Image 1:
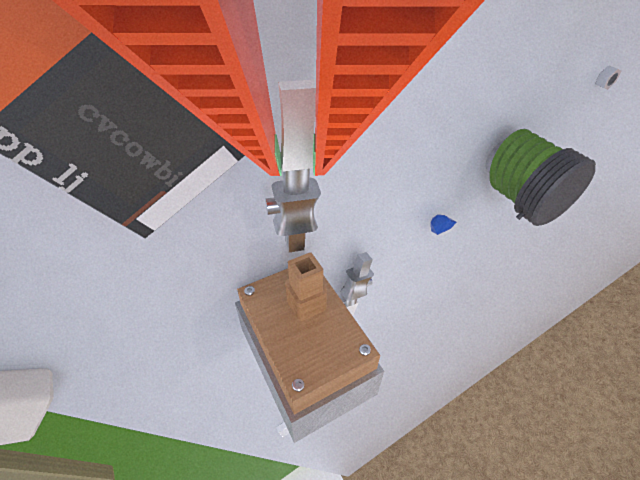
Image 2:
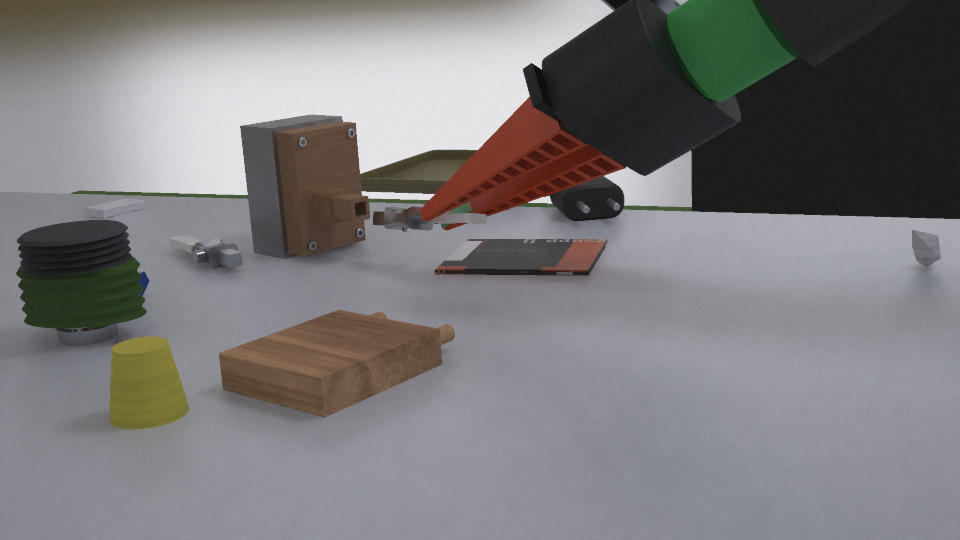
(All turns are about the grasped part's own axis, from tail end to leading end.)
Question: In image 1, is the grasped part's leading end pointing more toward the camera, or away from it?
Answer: Away

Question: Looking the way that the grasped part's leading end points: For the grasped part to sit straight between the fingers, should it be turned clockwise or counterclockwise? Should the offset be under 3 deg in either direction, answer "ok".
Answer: Clockwise

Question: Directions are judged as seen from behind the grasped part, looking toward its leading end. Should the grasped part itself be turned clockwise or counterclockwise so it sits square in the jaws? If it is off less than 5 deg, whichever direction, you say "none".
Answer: Clockwise
